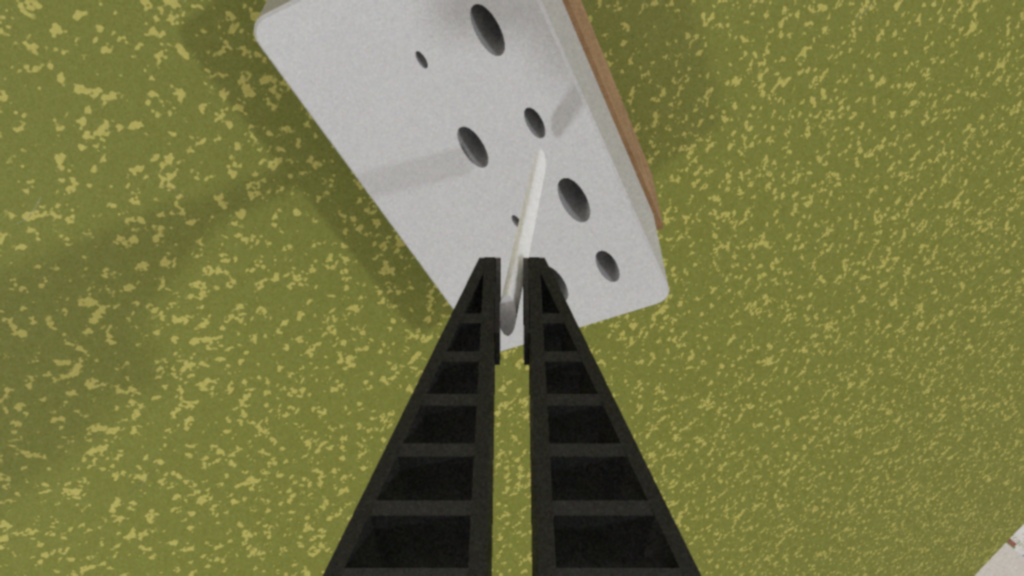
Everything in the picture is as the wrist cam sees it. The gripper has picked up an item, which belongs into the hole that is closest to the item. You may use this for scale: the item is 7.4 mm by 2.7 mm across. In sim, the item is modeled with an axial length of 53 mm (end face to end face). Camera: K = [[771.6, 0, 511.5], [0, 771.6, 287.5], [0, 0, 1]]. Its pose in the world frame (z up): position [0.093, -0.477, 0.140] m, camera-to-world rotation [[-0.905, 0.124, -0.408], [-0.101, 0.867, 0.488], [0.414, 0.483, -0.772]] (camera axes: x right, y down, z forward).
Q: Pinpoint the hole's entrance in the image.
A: (534, 123)
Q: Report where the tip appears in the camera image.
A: (539, 165)
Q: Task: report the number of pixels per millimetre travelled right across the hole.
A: 4.7
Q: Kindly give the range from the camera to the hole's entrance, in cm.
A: 16.9 cm
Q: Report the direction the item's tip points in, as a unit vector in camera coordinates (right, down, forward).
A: [0.12, -0.55, 0.83]
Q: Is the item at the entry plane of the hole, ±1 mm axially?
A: No
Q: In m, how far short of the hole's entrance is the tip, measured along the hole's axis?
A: 0.0124 m
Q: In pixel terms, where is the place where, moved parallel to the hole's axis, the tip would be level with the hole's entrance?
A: (537, 132)
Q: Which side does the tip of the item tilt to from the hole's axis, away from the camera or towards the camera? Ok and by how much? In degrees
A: 11° away
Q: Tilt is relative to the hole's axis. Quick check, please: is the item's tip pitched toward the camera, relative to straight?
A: No
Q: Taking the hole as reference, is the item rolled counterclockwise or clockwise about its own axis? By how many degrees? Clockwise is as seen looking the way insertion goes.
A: 25° clockwise
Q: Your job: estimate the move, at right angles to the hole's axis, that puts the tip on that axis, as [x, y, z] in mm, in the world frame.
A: [1.1, -2.1, 0.2]
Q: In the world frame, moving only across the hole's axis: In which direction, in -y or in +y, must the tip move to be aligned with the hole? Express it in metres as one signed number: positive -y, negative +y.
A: 0.0021
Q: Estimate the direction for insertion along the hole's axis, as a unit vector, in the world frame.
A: [-0.38, -0.25, -0.89]
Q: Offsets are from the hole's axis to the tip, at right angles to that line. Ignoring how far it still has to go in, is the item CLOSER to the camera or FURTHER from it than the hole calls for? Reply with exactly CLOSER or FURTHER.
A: FURTHER
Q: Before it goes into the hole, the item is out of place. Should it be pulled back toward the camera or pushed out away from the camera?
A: Pulled back
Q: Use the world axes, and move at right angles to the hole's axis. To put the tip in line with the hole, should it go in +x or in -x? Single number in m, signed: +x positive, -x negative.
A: 0.0011
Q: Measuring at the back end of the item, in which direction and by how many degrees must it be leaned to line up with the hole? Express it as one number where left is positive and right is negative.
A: -6°
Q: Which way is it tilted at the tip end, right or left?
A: right
